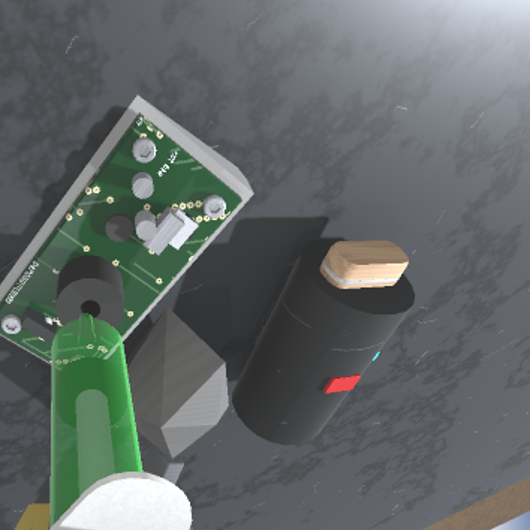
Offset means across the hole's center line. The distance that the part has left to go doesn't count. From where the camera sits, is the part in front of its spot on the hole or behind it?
in front
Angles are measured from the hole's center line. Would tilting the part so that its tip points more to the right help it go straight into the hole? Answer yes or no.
yes
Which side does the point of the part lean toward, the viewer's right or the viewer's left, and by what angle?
The viewer's left, 2°
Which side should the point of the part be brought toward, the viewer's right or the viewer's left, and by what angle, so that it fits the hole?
The viewer's right, 2°
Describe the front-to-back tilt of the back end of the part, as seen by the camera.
Leaning toward the camera
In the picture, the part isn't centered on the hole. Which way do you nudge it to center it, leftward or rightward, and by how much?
Rightward, 1.3 mm
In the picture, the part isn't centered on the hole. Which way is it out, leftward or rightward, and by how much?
Leftward, 1.3 mm
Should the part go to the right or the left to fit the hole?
It should go to the right.
